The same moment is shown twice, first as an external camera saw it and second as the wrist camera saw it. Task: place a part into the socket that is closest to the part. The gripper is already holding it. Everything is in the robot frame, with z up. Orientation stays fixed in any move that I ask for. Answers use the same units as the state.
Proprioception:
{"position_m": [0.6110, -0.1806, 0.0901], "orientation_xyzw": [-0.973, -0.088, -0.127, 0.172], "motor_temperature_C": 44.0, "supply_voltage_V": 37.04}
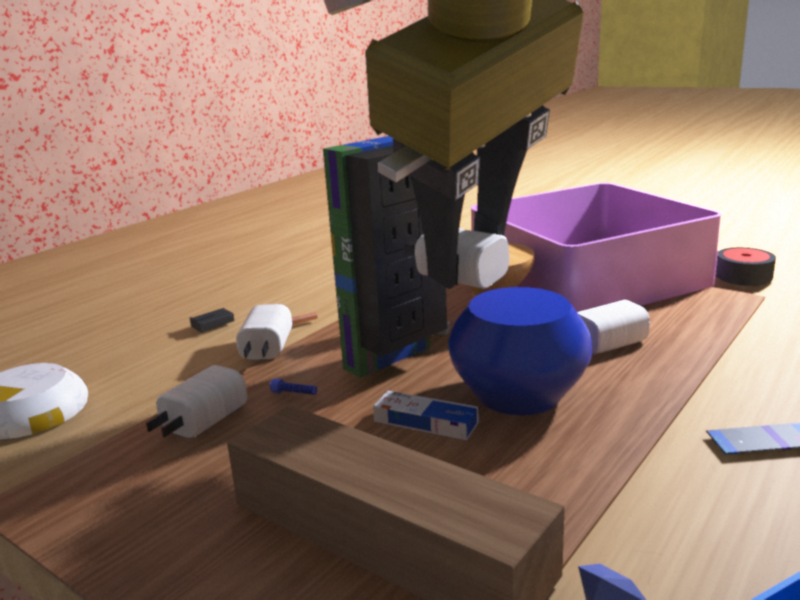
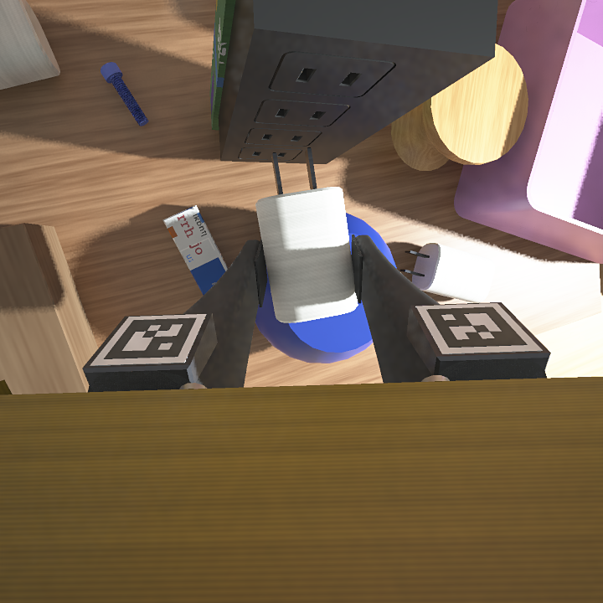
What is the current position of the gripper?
[0.6110, -0.1806, 0.0901]
